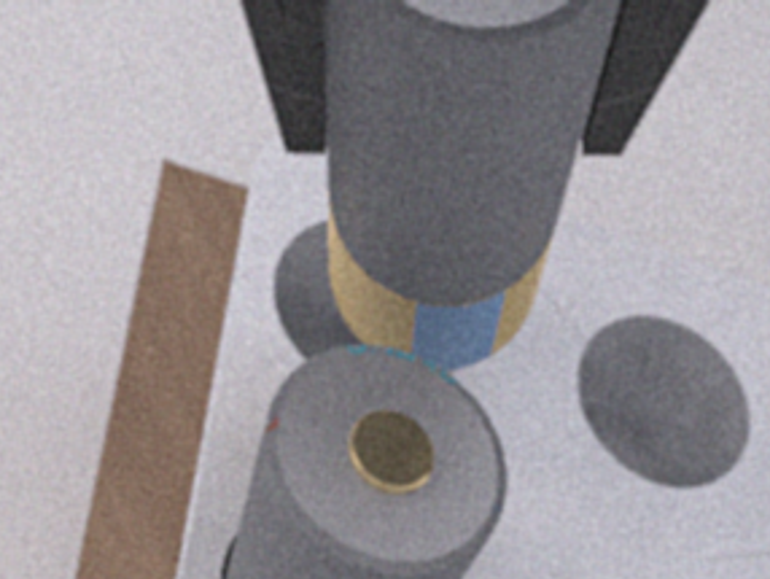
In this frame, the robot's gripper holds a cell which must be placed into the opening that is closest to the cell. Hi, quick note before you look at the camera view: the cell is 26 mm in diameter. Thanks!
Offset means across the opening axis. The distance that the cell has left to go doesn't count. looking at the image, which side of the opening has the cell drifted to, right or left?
right

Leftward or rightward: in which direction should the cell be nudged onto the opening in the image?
Leftward

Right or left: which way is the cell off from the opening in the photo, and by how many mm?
Right, 5.6 mm

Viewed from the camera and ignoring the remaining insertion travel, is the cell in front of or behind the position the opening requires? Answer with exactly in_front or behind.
in_front

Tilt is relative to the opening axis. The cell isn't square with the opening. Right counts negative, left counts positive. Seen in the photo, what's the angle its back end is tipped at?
9°

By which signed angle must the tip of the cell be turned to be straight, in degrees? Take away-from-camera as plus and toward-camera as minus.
-15°
